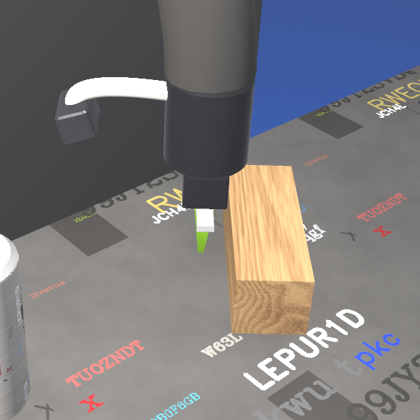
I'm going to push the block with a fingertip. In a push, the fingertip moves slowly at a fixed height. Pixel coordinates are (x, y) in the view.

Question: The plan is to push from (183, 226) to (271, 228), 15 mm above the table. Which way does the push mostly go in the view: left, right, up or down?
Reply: right

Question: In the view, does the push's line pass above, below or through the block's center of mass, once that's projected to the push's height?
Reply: Above it

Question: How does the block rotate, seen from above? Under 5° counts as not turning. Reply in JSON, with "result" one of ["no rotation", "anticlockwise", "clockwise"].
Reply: {"result": "clockwise"}
